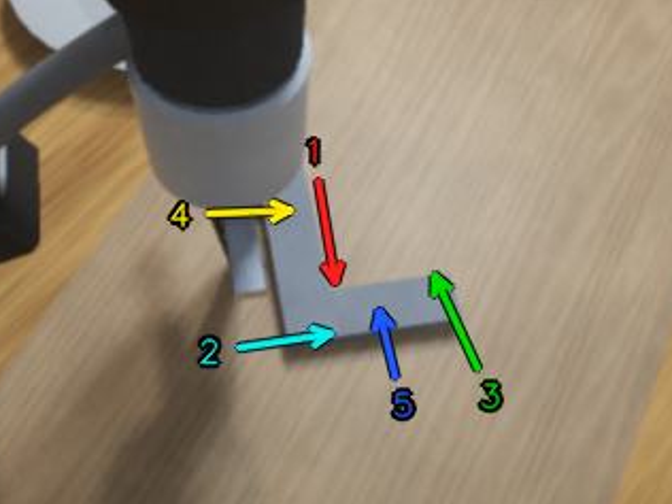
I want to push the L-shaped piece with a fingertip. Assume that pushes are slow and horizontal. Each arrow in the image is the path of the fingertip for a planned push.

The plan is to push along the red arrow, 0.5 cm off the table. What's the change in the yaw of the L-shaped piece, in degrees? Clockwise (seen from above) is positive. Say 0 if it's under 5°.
0
